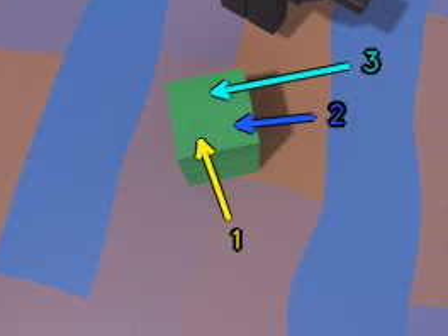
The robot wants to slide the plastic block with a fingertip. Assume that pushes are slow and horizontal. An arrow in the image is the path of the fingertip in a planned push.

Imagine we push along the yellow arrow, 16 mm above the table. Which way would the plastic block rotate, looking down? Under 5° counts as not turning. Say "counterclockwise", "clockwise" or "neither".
clockwise
